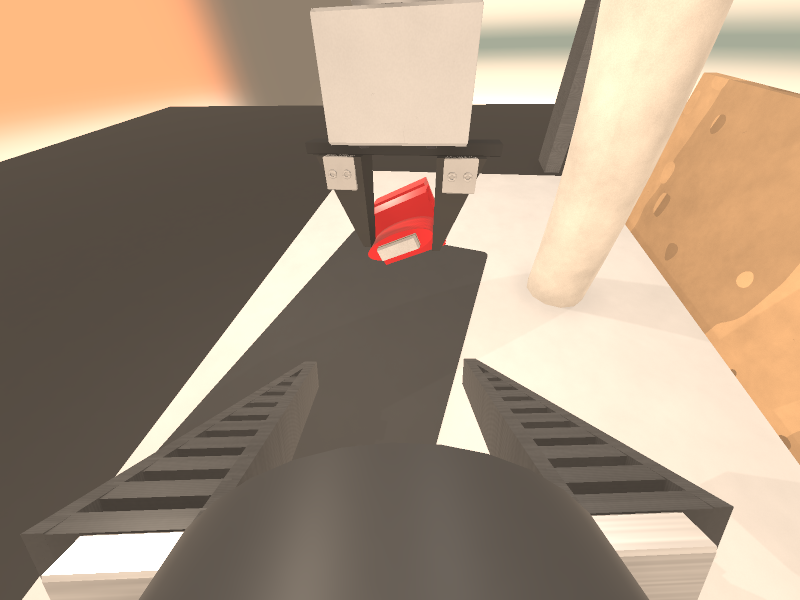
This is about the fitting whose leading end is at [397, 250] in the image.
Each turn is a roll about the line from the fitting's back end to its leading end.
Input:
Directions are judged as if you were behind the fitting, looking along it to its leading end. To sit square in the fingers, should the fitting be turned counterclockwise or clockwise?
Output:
counterclockwise
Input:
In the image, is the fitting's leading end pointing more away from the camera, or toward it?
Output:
toward
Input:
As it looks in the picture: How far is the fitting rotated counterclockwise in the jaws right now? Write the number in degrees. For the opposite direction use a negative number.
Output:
24
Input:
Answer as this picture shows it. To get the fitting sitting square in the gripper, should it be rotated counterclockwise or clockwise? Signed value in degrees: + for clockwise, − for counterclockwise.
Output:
24
